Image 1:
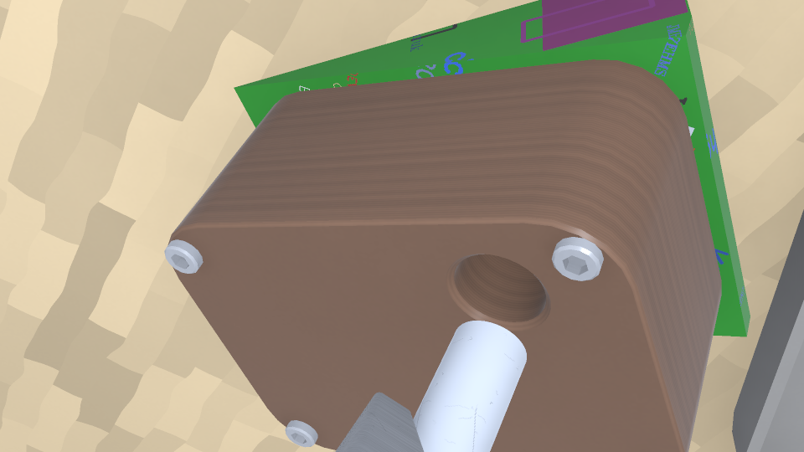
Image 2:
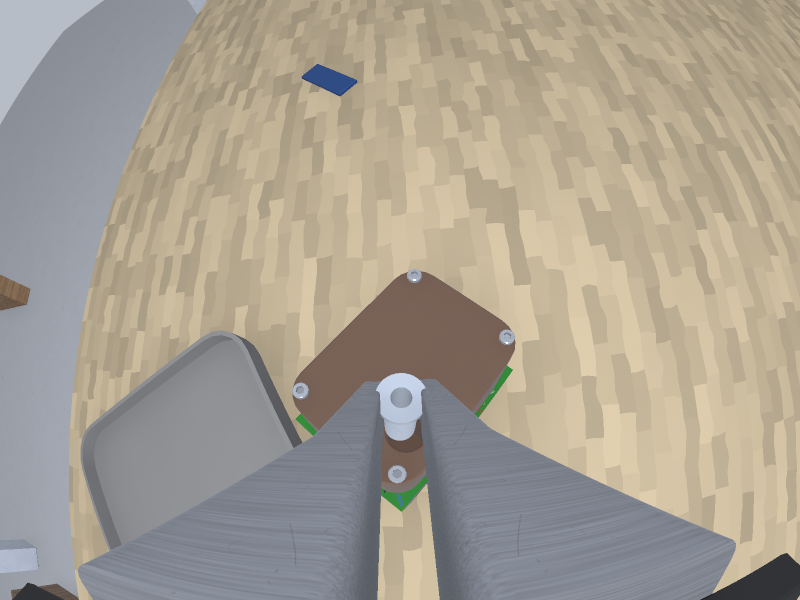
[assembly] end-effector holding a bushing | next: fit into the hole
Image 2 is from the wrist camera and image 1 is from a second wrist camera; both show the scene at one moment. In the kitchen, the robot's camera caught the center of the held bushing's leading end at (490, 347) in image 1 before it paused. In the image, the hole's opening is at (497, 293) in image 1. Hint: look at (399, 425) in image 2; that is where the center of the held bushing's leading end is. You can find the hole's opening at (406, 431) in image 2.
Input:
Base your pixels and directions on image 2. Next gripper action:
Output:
Shift the bushing 1.9 mm right. Then slide it straight in.
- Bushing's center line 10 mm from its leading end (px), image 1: (461, 411)
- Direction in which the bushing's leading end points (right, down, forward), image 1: [0.39, -0.65, 0.66]
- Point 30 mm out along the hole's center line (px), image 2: (406, 404)
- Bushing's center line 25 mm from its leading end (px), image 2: (401, 402)
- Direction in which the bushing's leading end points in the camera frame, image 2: [0.01, 0.53, 0.85]
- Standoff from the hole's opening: 7.6 mm
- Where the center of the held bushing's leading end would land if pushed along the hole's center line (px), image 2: (400, 431)
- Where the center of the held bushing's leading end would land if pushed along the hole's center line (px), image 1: (509, 302)
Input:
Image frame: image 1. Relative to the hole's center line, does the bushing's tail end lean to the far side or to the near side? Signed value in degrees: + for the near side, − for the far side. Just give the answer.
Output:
1
